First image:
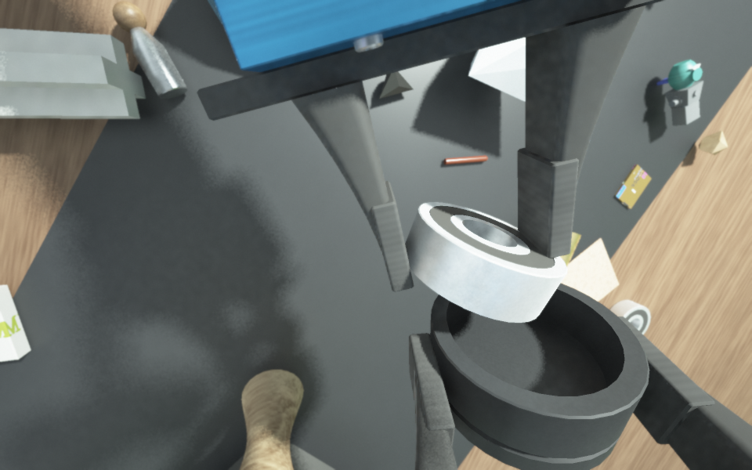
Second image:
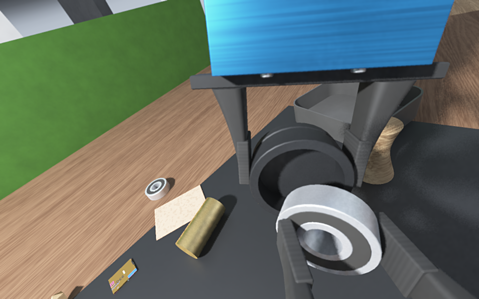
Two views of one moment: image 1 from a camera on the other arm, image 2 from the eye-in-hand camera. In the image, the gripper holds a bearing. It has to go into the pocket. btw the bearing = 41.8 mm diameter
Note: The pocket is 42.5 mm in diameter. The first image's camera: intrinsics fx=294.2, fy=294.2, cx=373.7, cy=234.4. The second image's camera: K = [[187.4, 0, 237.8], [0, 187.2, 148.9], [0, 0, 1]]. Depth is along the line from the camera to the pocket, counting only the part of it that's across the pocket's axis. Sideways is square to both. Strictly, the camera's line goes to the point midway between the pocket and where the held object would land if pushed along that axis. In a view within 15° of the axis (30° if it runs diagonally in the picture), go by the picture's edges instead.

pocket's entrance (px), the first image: (526, 323)
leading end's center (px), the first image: (469, 272)
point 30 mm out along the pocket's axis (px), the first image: (548, 224)
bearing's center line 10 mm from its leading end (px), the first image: (483, 243)
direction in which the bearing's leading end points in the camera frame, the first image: [-0.29, 0.87, 0.40]
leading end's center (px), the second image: (325, 219)
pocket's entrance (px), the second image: (299, 185)
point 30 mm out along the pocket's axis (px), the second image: (312, 237)
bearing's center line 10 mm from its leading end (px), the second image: (323, 235)
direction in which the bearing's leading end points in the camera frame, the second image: [0.46, -0.47, 0.75]
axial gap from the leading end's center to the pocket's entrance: 9.1 mm
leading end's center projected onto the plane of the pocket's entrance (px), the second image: (320, 205)
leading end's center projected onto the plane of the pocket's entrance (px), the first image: (466, 296)
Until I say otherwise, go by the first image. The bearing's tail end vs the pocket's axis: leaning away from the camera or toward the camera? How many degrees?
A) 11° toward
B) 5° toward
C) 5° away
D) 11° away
D
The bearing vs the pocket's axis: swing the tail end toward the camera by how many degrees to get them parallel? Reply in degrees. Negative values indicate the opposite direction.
11
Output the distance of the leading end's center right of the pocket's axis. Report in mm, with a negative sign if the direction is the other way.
-16.8
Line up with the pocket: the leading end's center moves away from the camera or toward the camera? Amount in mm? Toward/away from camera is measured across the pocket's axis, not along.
toward, 6.0 mm
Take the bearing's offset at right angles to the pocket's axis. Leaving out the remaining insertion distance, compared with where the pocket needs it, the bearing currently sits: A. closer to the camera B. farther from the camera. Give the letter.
B
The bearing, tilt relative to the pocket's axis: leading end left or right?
left
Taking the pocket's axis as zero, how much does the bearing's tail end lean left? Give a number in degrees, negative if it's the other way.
-18
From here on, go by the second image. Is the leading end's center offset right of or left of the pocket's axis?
right
